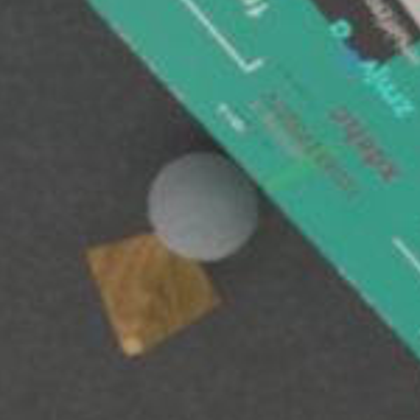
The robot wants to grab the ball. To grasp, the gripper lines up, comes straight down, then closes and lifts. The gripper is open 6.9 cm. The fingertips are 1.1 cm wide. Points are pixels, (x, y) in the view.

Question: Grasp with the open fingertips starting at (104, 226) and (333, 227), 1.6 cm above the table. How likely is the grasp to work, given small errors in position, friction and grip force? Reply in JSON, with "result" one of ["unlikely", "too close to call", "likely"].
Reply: {"result": "likely"}
